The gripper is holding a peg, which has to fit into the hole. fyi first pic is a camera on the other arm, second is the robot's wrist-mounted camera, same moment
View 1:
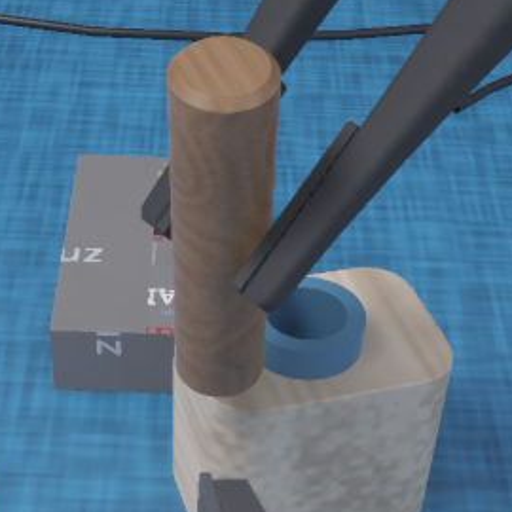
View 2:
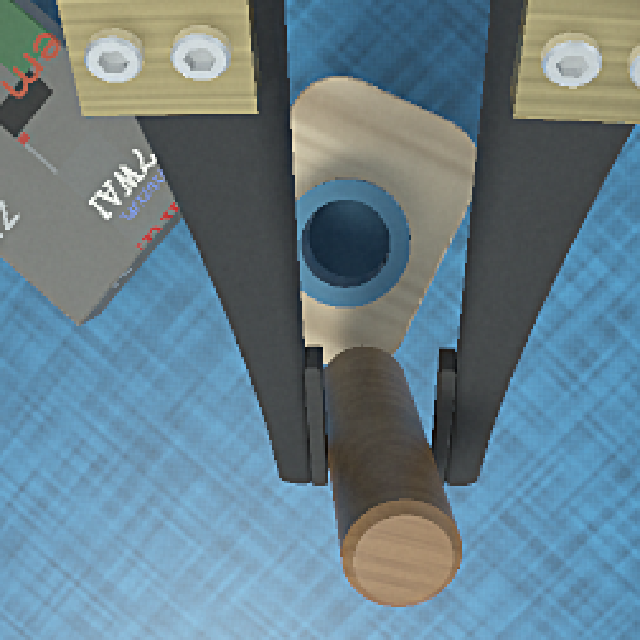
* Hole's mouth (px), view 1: [306, 313]
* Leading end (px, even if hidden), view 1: [219, 367]
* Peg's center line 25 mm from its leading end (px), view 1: [221, 273]
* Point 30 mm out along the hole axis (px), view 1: [319, 181]
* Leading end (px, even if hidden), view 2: [362, 384]
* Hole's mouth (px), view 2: [345, 243]
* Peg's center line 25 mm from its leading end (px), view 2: [374, 436]
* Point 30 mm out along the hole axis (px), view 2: [335, 261]
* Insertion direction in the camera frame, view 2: [-0.01, -0.29, 0.96]
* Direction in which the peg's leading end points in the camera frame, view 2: [-0.13, -0.41, 0.90]
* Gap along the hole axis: 2.5 mm
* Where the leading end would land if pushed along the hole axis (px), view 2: [362, 382]
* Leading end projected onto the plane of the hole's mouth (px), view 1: [219, 377]
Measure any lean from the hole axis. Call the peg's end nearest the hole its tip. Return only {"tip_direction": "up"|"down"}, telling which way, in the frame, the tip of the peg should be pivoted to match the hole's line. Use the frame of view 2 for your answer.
{"tip_direction": "down"}
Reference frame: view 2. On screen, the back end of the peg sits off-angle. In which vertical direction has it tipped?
Down
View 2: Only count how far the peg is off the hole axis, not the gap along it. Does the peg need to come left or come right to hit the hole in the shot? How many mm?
Left, 2.9 mm
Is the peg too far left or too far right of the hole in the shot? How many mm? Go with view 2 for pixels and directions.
Right, 2.9 mm
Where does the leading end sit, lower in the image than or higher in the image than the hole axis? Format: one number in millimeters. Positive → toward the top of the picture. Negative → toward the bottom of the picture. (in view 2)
-25.7
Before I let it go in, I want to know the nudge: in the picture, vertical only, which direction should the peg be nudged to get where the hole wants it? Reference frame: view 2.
Up
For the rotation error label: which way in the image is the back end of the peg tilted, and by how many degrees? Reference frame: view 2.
Right, 7°
